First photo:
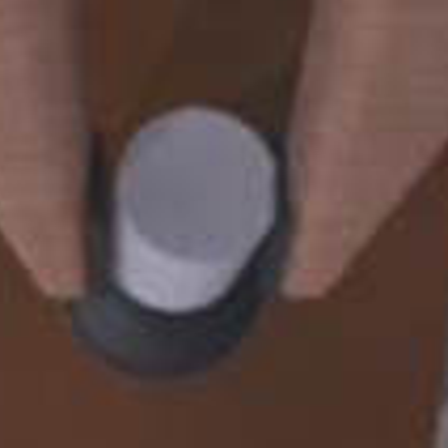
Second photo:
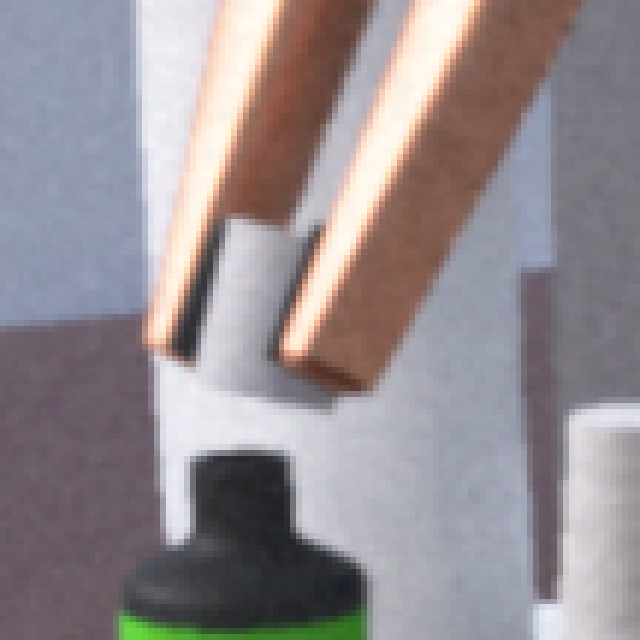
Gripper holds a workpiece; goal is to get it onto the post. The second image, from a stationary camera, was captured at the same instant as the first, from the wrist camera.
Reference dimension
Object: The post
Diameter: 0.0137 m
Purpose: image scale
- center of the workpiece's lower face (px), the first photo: [174, 241]
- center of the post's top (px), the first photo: [173, 274]
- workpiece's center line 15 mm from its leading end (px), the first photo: [190, 203]
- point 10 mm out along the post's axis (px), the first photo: [181, 276]
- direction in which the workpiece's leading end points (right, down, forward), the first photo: [-0.11, 0.23, 0.97]
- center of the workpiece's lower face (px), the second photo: [263, 397]
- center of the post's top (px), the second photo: [240, 458]
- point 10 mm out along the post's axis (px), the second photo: [237, 381]
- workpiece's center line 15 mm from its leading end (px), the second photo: [289, 284]
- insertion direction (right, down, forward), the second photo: [0.02, 0.97, 0.22]
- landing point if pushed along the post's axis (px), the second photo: [265, 452]
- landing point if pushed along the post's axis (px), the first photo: [169, 242]
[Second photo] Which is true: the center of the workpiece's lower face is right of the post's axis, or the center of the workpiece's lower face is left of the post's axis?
right
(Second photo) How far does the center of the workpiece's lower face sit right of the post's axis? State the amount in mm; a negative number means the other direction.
3.3
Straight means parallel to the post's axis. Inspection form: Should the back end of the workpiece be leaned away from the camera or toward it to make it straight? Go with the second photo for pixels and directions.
The back end should be leaned 8° toward the camera.
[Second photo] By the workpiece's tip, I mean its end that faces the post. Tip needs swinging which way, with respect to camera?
Away from the camera.
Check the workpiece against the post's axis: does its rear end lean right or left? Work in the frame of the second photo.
right
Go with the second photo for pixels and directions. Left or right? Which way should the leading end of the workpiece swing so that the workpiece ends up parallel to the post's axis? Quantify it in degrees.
15° right
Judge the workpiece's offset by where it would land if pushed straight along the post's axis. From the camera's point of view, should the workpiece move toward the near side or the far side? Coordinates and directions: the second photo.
Toward the near side.
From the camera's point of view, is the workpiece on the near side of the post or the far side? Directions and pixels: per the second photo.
The far side.
